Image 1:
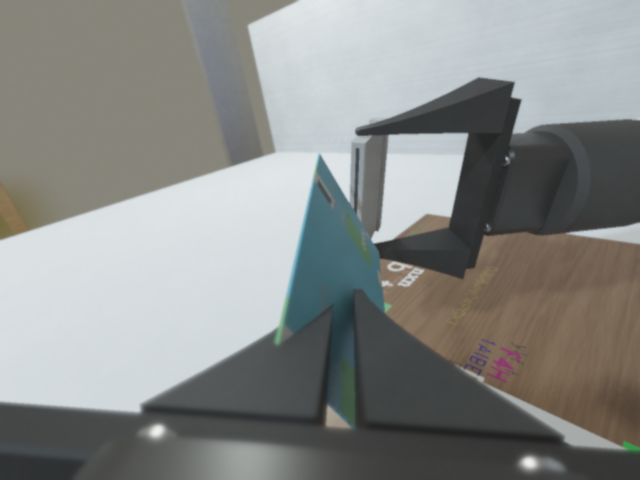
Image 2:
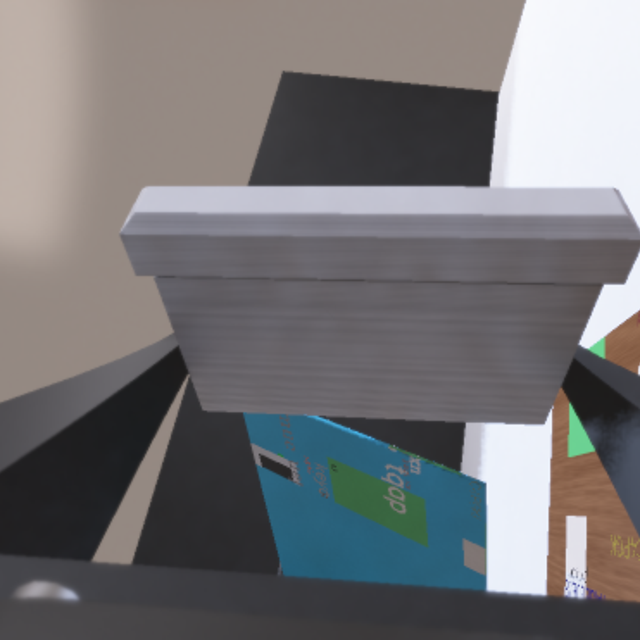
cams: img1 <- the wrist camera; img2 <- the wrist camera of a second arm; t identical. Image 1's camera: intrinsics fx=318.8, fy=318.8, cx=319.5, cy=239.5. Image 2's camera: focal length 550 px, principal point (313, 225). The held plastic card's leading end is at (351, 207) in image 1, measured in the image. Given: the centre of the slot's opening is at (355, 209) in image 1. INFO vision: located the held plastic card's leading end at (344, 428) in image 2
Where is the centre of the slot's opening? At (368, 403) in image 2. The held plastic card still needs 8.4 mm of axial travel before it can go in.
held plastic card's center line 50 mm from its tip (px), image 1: (350, 295)
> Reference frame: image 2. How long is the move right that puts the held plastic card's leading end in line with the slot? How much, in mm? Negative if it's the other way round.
4.5
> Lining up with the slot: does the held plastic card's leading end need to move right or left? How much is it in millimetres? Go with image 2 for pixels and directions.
right, 4.5 mm
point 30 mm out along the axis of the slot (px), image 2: (367, 477)
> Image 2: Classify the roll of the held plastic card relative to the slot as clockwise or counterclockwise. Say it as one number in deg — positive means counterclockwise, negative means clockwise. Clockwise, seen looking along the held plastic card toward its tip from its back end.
28
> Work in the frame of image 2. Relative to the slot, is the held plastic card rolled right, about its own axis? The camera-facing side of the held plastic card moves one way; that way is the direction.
no
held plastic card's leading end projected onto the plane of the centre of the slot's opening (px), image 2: (343, 404)
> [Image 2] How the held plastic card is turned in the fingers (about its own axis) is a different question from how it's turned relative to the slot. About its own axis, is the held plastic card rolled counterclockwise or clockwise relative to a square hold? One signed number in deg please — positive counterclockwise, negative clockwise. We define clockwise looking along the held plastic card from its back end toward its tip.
29
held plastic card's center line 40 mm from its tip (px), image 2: (364, 563)
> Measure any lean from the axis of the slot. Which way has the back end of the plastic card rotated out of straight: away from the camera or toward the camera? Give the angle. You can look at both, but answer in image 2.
Toward the camera, 16°
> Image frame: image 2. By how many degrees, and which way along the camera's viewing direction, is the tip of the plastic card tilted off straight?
16° away from the camera
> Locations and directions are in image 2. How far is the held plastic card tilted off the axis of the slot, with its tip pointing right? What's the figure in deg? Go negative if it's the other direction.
-5
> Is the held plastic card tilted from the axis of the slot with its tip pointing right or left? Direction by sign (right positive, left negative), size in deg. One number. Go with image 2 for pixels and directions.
-5
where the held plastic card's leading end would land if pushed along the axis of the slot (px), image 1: (356, 199)
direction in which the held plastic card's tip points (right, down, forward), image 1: [0.08, -0.60, 0.80]
